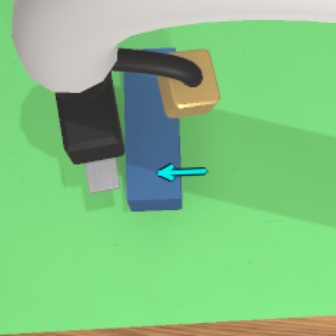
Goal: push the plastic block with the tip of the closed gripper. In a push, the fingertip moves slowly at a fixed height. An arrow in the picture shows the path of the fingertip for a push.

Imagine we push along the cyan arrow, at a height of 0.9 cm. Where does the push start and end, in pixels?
From [204, 171] to [160, 173]

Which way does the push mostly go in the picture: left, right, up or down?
left

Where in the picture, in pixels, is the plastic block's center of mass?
[153, 130]

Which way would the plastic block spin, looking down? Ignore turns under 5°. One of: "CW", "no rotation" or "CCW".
CW
